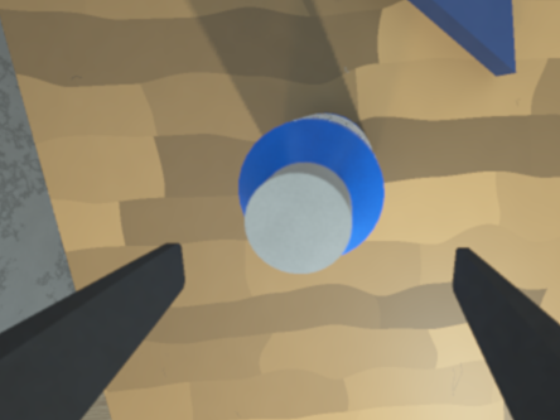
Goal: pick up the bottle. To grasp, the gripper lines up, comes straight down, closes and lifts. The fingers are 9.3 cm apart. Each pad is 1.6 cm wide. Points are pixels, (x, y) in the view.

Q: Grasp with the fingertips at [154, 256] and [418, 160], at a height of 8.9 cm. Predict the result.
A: It's held firmly, and lifts cleanly.
